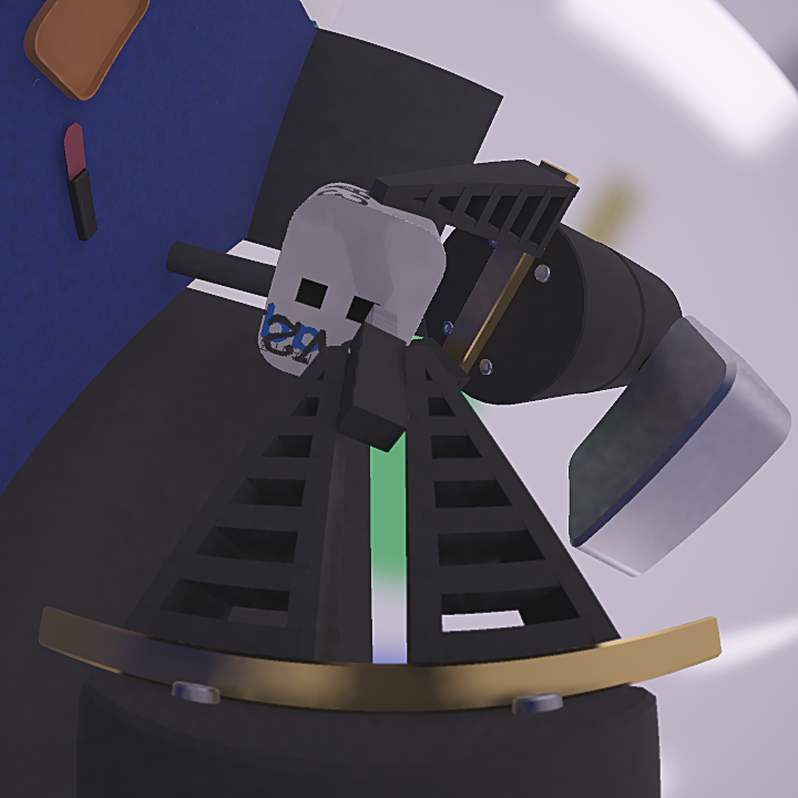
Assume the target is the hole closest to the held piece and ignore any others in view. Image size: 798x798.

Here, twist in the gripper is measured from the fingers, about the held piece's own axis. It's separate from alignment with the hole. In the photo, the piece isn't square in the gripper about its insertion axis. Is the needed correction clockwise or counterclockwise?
Counterclockwise

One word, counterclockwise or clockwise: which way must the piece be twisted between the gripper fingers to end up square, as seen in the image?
counterclockwise

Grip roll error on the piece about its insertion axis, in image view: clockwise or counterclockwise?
clockwise

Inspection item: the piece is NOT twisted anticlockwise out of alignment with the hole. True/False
True

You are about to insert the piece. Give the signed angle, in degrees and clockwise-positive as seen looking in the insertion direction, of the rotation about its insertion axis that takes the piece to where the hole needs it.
-7.4°

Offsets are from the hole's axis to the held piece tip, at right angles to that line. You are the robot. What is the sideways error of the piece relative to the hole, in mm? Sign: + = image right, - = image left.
+3.7 mm

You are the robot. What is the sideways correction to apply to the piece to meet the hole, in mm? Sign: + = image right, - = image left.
-3.7 mm

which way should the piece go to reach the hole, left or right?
left
